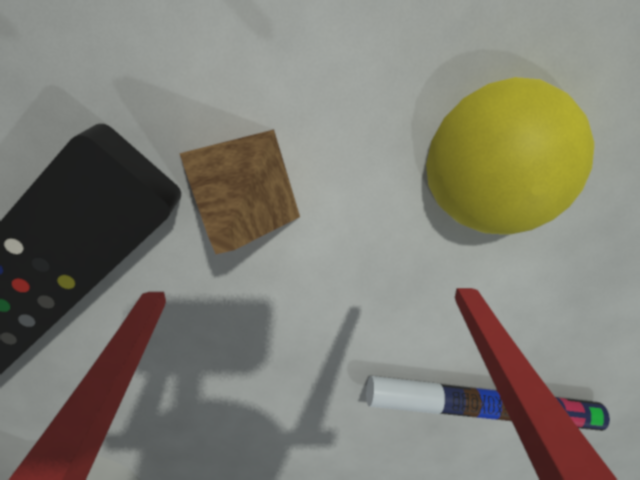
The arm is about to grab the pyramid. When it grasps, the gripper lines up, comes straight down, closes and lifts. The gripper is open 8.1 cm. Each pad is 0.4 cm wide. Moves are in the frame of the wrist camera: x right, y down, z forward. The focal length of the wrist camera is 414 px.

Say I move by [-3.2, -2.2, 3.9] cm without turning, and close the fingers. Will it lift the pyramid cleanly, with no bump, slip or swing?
Yes

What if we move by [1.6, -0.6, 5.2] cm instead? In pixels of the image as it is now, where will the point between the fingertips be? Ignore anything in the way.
[352, 263]

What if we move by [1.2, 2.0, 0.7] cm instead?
[350, 358]

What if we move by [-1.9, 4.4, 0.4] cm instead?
[244, 446]

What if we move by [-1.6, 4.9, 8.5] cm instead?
[282, 372]
